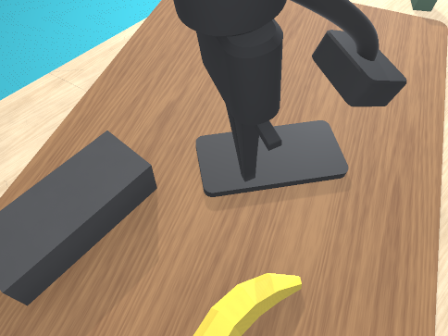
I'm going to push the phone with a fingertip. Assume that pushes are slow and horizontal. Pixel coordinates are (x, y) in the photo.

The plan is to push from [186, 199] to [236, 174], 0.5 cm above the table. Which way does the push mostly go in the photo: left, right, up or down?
right

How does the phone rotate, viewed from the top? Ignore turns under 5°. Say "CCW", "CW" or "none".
none
